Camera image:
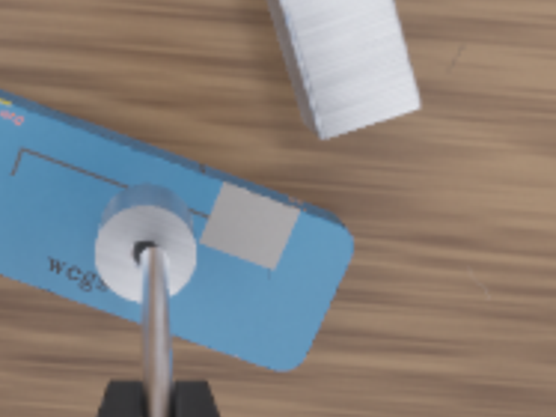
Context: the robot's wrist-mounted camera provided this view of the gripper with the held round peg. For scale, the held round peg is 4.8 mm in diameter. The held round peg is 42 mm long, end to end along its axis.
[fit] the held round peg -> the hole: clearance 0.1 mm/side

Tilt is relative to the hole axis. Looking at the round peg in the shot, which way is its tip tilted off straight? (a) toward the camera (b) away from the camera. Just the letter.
a

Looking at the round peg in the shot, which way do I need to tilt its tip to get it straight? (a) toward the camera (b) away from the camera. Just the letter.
b

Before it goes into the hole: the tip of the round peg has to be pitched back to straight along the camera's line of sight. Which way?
Away from the lens

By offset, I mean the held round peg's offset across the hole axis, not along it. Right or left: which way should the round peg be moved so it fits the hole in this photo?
left

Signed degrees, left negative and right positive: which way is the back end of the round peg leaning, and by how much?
+2.0°
